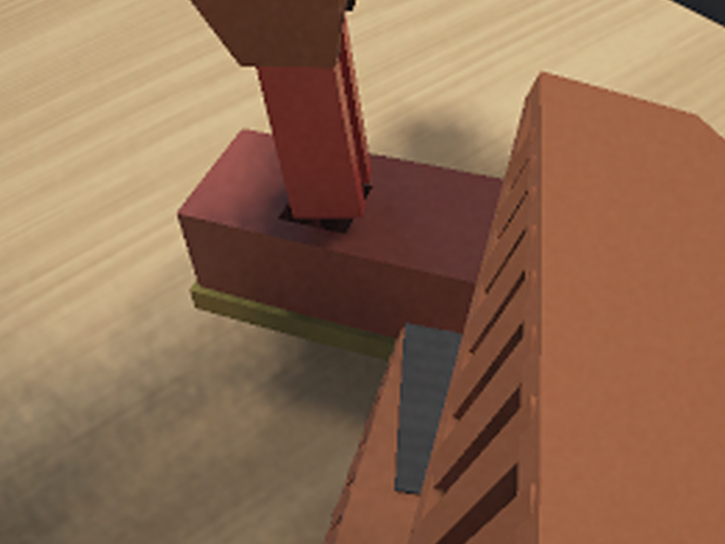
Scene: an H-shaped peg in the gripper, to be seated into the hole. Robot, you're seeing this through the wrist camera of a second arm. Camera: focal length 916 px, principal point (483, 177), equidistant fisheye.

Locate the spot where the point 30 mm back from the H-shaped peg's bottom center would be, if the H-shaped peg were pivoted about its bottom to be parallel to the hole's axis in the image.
(317, 79)

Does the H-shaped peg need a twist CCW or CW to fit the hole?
It needs a 14° twist CW.

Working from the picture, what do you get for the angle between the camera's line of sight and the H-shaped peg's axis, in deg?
49°

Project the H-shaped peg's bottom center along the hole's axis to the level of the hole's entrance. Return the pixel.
(335, 204)

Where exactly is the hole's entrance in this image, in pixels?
(325, 202)

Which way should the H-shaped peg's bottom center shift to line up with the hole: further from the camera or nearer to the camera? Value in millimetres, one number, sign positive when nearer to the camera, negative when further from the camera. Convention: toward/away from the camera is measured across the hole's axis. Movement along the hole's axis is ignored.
-1

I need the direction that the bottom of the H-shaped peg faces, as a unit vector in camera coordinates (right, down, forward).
[0.05, 0.75, 0.66]

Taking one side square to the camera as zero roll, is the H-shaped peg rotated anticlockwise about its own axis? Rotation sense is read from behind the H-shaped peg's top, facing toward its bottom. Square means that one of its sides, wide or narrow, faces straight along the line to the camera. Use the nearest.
No

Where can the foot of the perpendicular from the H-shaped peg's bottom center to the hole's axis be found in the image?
(324, 194)

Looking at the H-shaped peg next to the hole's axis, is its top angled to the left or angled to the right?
Left

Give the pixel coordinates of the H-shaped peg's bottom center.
(334, 196)
